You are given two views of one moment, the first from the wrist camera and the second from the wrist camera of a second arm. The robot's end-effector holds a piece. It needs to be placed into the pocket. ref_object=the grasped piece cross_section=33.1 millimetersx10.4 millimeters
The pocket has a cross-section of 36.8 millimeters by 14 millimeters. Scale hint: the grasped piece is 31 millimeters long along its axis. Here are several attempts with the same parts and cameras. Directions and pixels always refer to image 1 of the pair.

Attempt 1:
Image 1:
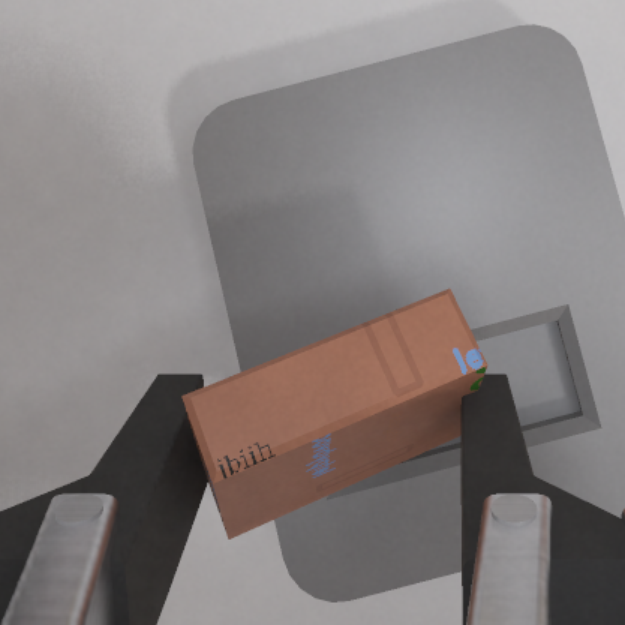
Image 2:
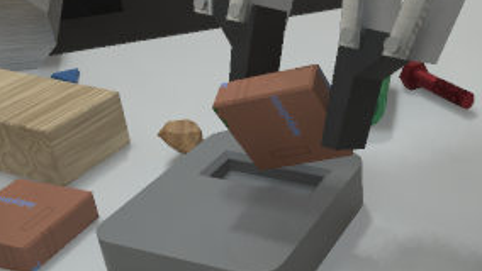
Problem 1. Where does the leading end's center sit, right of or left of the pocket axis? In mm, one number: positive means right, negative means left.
-15
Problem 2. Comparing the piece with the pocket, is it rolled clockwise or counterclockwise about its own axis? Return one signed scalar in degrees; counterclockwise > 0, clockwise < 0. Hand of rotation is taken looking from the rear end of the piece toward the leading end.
10
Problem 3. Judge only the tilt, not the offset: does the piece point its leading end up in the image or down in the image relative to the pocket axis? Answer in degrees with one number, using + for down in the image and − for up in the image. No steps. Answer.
25
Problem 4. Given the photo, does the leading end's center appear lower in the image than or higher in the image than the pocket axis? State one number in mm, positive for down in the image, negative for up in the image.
5
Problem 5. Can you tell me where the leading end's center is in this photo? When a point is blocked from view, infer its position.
[333, 451]
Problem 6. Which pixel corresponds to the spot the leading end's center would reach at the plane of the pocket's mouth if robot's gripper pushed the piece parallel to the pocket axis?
[342, 439]

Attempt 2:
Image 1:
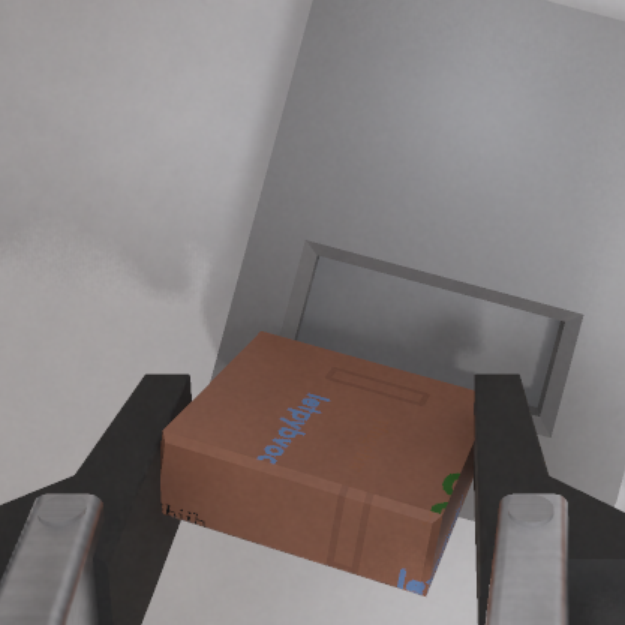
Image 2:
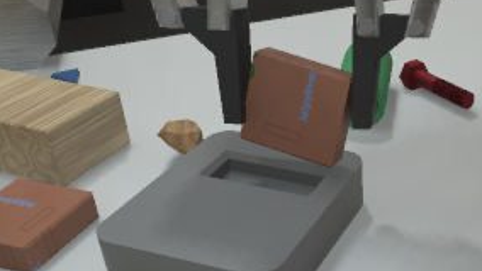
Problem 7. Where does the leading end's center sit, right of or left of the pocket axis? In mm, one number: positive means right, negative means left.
-8
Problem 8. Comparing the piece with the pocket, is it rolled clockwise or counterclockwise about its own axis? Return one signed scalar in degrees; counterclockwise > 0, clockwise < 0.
3
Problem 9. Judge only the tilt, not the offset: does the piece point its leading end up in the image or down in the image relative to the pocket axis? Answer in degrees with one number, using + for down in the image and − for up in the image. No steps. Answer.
-11
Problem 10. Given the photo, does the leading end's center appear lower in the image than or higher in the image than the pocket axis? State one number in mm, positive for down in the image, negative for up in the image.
6
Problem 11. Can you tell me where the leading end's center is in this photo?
[370, 394]
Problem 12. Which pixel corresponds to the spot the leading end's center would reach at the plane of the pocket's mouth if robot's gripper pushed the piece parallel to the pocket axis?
[373, 384]

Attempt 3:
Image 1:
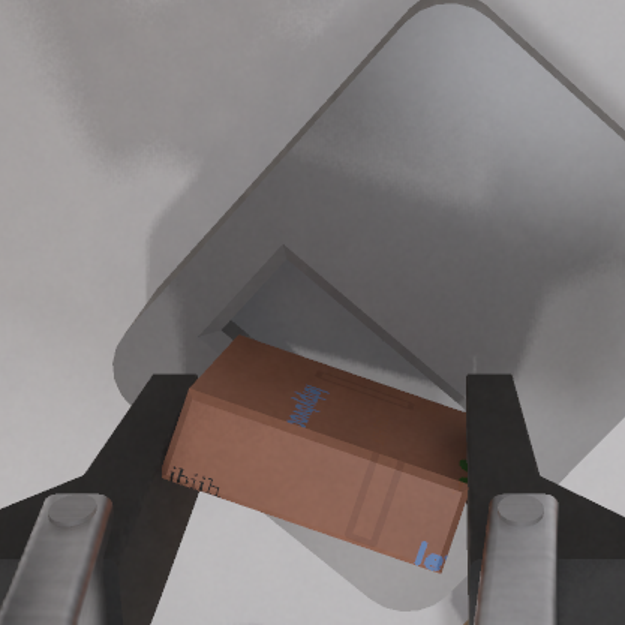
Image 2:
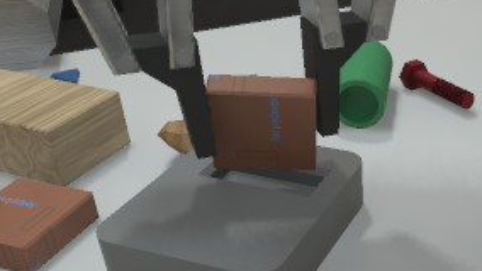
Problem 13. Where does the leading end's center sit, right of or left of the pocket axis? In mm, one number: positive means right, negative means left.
-1
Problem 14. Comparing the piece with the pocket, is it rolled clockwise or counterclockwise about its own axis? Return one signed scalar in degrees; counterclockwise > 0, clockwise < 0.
23
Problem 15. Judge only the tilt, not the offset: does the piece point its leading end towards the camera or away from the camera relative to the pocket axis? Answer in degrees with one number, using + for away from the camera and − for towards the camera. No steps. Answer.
11
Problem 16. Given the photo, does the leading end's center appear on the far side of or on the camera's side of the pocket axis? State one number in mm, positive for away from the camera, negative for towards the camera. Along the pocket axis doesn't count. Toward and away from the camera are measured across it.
2
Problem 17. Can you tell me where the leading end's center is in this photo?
[341, 408]
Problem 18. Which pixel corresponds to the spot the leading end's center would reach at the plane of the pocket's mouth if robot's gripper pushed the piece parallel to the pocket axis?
[343, 398]
